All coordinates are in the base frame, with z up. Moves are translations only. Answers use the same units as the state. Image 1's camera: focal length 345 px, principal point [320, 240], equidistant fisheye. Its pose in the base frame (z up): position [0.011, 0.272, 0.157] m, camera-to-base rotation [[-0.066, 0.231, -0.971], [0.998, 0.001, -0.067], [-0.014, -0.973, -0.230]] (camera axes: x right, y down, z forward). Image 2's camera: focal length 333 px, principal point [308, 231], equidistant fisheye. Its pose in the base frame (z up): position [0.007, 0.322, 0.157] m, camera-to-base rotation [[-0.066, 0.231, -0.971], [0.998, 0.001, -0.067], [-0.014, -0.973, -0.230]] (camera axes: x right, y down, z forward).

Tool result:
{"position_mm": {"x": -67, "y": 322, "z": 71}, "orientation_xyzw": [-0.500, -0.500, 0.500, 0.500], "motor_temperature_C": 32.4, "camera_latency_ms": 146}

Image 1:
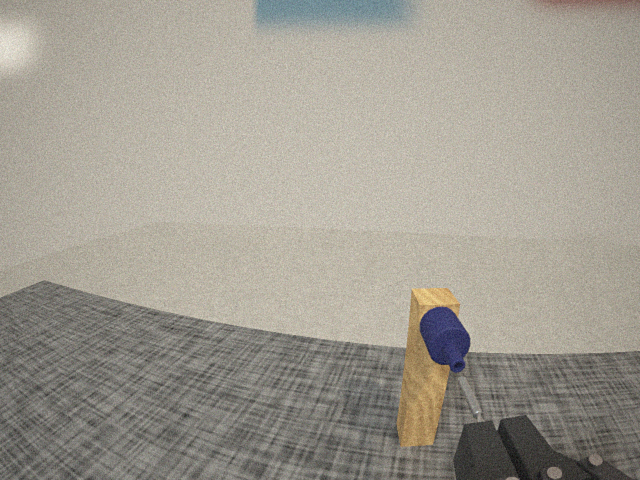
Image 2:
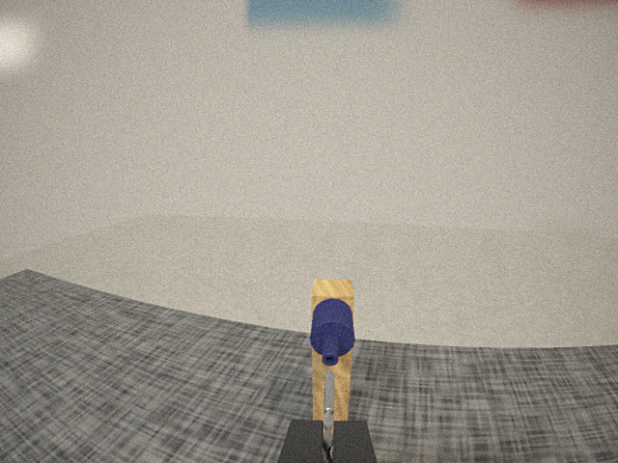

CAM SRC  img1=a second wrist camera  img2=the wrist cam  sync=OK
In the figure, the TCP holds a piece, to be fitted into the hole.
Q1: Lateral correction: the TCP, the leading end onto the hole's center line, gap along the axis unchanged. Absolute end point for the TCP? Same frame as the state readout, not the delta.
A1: {"x": -67, "y": 322, "z": 73}
